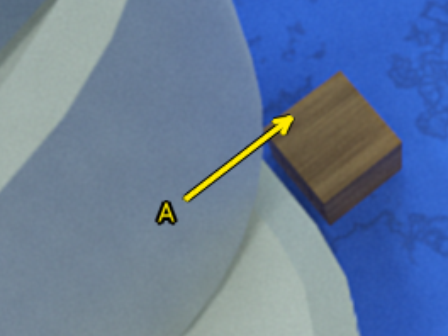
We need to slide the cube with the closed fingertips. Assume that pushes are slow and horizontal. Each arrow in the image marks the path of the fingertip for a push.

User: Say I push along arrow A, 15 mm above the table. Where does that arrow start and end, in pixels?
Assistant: From (186, 198) to (289, 118)

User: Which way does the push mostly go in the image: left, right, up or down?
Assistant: right

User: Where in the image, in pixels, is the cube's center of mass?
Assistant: (335, 149)

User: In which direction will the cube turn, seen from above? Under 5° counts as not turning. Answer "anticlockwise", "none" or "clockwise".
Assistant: clockwise
